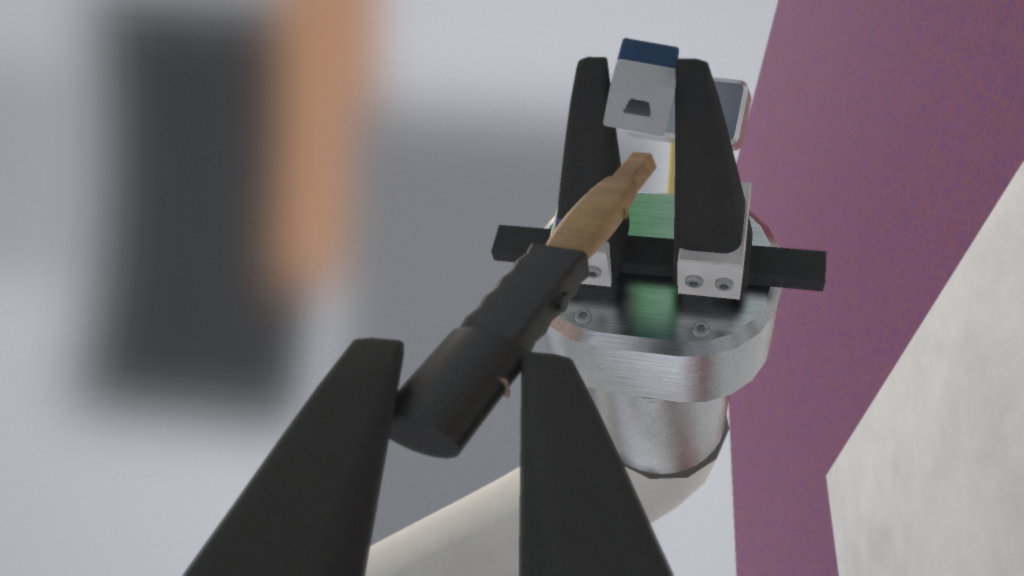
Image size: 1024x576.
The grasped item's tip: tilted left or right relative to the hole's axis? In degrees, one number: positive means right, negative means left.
+16
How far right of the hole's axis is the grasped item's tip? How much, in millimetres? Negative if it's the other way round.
+2.7
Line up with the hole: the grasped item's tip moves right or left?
left
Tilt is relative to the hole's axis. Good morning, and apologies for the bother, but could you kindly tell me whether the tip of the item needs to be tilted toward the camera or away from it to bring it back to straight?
Away
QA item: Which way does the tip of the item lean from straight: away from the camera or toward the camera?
The tip leans 3° toward the camera.
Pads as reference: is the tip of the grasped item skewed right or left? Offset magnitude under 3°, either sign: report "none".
right
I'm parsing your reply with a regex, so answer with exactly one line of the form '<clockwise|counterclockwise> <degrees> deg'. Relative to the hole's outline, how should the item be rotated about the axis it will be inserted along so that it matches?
clockwise 14 deg
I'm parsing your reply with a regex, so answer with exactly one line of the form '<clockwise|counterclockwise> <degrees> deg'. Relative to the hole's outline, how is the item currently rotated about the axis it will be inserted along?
counterclockwise 14 deg
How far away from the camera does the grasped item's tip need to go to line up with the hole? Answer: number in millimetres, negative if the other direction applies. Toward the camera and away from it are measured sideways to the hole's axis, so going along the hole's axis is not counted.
-0.7
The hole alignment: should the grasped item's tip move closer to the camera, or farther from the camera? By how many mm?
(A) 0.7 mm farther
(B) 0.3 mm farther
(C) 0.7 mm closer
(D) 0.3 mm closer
C
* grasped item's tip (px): [642, 159]
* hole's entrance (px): [638, 107]
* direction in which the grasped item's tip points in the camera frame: [0.47, -0.55, 0.69]
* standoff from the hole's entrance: 22.4 mm
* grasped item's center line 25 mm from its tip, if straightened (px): [631, 226]
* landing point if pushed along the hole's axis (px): [650, 112]
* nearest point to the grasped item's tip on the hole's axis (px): [629, 153]
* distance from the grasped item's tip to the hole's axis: 2.8 mm
